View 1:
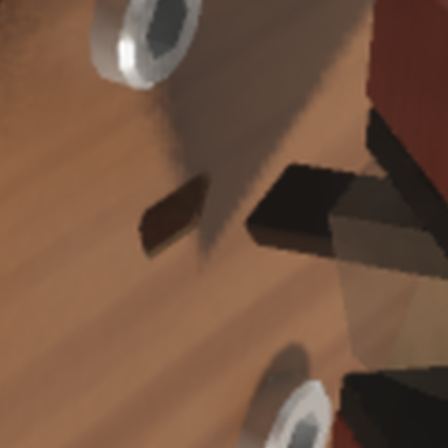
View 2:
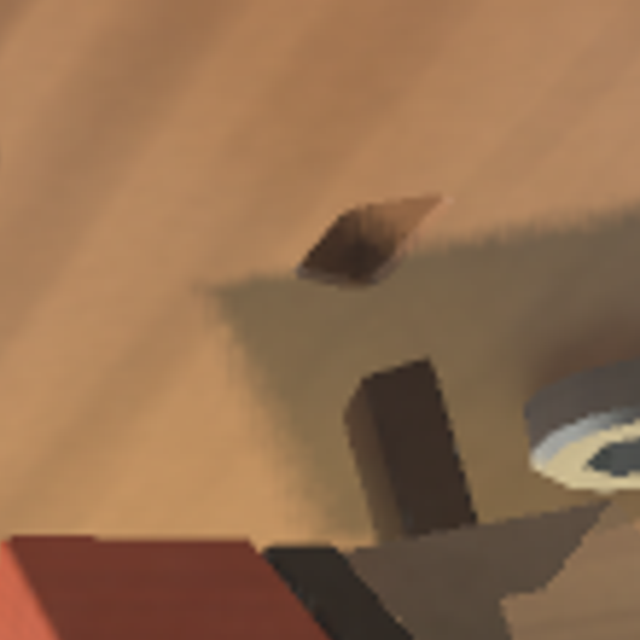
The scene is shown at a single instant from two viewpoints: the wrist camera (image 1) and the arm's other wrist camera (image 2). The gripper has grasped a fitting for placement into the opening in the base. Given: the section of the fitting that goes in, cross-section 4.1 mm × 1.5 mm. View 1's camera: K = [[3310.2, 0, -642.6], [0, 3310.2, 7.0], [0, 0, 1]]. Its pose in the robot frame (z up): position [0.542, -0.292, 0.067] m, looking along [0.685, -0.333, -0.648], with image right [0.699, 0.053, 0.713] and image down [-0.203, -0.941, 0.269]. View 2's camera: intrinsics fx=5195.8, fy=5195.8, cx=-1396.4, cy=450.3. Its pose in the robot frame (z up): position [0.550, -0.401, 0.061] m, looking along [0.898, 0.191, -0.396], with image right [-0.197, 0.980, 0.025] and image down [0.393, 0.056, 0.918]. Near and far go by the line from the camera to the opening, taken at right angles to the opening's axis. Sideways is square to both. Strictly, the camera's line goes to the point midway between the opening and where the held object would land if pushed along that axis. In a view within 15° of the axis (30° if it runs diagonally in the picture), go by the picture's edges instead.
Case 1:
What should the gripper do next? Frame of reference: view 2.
Tilt the fitting's back end 5° to the left and 7° nearer to the camera, pivoting on its tip. Twist it 13° clockwise, as seen from its back end. Move the fitting 2.0 mm nearer to the camera. Then slide it straight in.
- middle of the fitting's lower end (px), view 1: [269, 207]
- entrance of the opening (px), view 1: [174, 217]
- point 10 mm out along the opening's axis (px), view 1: [419, 304]
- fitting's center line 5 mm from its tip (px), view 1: [397, 229]
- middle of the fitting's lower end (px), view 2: [383, 389]
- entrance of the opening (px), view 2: [367, 242]
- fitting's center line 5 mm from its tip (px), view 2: [441, 594]
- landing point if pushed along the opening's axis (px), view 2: [364, 277]
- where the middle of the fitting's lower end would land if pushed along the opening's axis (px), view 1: [202, 184]
